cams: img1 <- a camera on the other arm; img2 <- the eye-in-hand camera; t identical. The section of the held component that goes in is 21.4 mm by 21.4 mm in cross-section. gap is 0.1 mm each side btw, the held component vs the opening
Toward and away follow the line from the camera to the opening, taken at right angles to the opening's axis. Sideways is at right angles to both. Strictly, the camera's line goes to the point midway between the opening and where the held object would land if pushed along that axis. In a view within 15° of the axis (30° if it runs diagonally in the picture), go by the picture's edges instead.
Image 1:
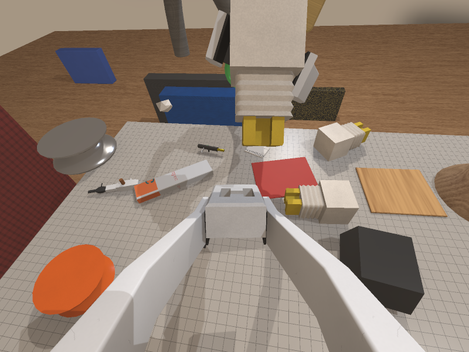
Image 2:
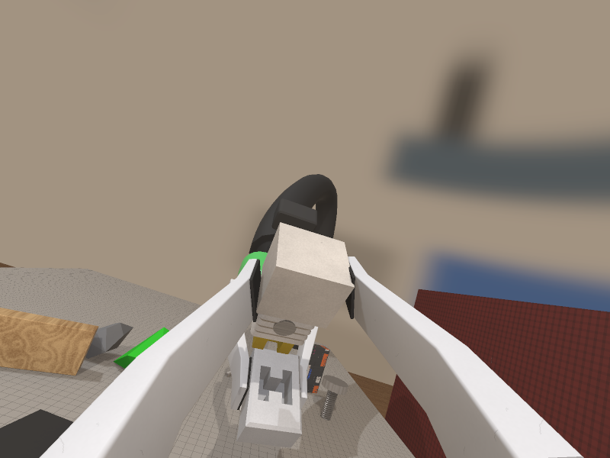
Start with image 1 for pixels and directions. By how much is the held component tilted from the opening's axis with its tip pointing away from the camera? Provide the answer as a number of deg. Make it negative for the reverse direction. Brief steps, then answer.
If it were straight, the held component would be seen about 88° from end-on
It's seen about 92° from end-on
Its rear end leans 92 - 88 = 4° further from the camera, so its tip points nearer to the camera
=> -4
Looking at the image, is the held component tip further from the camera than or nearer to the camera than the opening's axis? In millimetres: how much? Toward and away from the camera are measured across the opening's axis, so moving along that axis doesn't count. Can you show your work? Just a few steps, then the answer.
Image 1: tip at (260, 145), opening at (236, 192)
Image 2: tip at (271, 335), opening at (275, 384)
Let g be the gap along the axis, d the offset away from image 1's camera, and s the offset to the right in image 1
s ≈ 14.6 mm
In image 1 it looks 26.6 mm out along the axis: 0.97 g + 0.25 d - 0.01 s = 26.6
In image 2 it looks 19.6 mm out along the axis: 0.57 g - 0.75 d - 0.34 s = 19.6
Solving: g = 30.1 mm, d = -9.9 mm
=> nearer, 9.9 mm
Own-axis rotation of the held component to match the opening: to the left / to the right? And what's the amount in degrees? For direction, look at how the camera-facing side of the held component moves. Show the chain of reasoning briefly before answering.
Across its tip, its midline runs from (243, 145) to (278, 146)
Matched to the opening, that would run from (243, 145) to (278, 146)
So it's rolled about 0°
=> 0°
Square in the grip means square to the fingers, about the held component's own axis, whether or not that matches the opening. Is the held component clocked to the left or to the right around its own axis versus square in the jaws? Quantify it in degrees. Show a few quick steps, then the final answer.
Across its tip, its midline runs from (243, 145) to (278, 146)
Square in the fingers, that would run from (243, 145) to (278, 146)
So it's rolled about 0°
=> 0°
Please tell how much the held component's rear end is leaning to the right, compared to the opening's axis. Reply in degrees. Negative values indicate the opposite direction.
1
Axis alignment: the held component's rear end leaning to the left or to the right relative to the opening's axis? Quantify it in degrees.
right, 1°
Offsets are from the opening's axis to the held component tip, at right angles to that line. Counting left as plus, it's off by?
-14.6 mm
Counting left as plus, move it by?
14.6 mm
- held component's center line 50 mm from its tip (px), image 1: (263, 53)
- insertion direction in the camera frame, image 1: [0.01, 0.98, 0.20]
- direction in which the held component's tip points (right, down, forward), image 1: [-0.01, 0.99, 0.13]
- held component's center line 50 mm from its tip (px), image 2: (301, 278)
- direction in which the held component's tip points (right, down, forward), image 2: [-0.37, 0.76, 0.53]
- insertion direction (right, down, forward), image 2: [-0.38, 0.79, 0.47]
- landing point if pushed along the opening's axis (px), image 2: (256, 364)
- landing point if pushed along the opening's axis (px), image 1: (260, 196)
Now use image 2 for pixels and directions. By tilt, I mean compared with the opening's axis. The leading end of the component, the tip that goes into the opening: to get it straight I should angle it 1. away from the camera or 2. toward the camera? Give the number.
2
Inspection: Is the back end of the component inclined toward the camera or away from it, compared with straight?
The back end is inclined 4° toward the camera.
